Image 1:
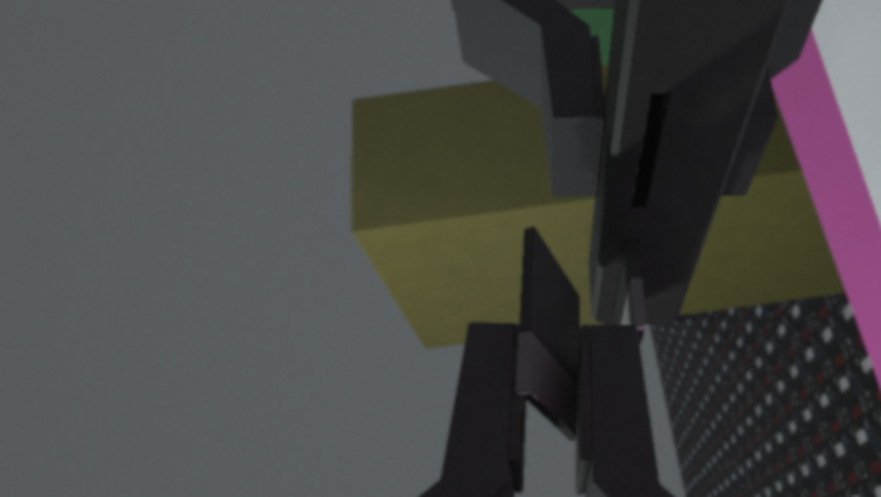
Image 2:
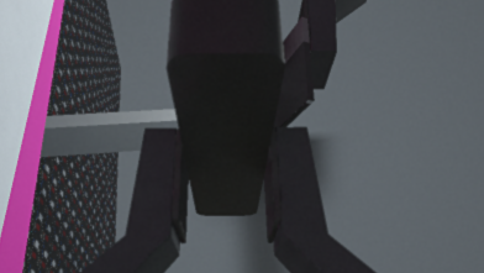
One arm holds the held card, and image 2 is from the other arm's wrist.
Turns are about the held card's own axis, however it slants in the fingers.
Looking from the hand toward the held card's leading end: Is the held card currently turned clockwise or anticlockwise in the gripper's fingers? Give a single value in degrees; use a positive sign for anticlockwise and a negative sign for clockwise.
+22

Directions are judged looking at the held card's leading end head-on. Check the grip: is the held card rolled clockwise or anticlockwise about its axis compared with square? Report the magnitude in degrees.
22° clockwise

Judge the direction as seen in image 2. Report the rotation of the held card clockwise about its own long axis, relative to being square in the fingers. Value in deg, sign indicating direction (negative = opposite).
+22
